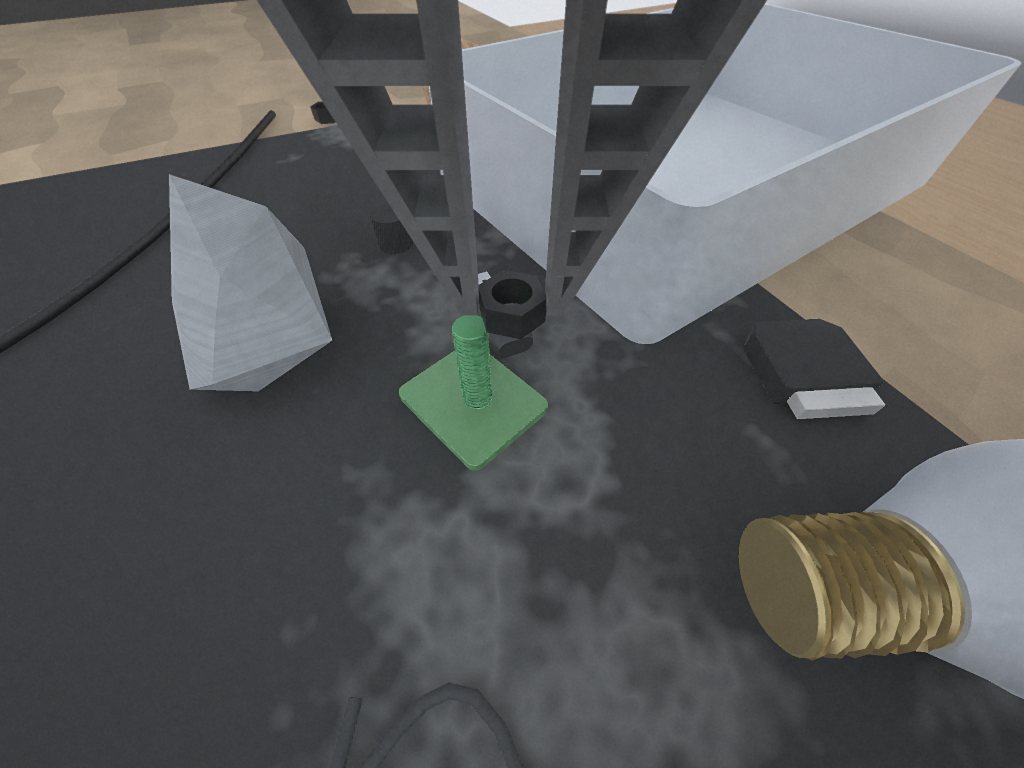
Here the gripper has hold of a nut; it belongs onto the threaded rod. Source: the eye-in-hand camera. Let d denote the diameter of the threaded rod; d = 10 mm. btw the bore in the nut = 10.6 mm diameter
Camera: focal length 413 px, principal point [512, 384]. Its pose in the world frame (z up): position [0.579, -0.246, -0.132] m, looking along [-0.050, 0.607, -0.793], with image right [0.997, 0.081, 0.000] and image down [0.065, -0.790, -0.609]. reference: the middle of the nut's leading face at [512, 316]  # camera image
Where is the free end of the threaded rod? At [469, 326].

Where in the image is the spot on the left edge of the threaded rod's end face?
[451, 327]

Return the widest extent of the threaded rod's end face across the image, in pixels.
36 px

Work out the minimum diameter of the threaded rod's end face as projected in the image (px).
25 px

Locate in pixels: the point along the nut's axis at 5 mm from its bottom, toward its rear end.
[512, 302]

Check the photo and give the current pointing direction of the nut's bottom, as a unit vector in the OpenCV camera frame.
[0.00, 0.61, 0.79]

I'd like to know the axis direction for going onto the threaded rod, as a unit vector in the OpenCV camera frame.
[0.00, 0.61, 0.79]

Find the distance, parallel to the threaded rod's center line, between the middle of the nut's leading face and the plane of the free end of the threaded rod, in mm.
1.1 mm

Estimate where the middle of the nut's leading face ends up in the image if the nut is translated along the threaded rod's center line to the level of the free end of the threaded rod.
[512, 319]

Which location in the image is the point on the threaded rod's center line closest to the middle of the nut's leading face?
[469, 323]

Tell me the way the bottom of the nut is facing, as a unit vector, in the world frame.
[0.00, 0.00, -1.00]

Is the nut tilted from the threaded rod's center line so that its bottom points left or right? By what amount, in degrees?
0°

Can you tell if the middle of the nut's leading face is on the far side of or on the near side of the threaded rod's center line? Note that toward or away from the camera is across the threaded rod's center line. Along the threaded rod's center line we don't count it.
Far side

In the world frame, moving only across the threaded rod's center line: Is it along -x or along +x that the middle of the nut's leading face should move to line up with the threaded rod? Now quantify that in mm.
-x, 11.2 mm

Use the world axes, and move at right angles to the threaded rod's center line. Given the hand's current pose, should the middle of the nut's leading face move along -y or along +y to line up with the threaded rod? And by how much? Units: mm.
-y, 3.6 mm

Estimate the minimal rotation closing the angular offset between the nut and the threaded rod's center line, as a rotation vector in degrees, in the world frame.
[0, 0, 0]
